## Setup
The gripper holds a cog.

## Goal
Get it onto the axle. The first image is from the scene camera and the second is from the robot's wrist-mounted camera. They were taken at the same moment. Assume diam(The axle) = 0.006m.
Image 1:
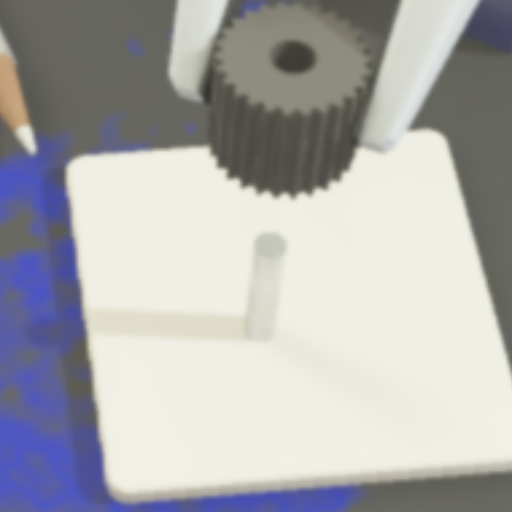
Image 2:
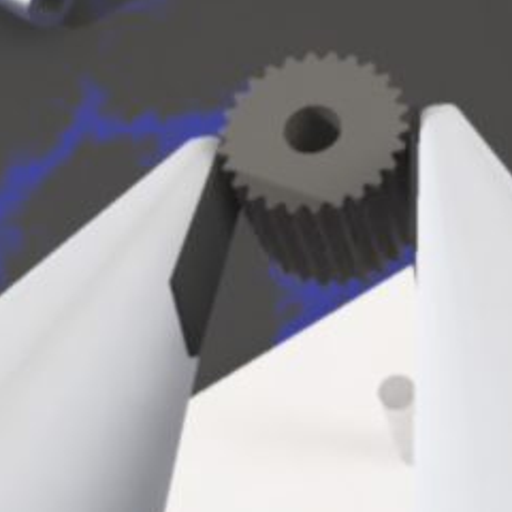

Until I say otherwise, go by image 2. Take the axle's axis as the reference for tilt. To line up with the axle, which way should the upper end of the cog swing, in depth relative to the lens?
Away from the lens

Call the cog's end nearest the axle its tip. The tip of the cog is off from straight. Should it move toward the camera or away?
toward

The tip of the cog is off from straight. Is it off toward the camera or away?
away

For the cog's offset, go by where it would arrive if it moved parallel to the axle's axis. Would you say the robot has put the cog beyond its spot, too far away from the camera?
Yes

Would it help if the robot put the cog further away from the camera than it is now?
No

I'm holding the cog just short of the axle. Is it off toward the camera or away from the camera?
It's off away from the camera.
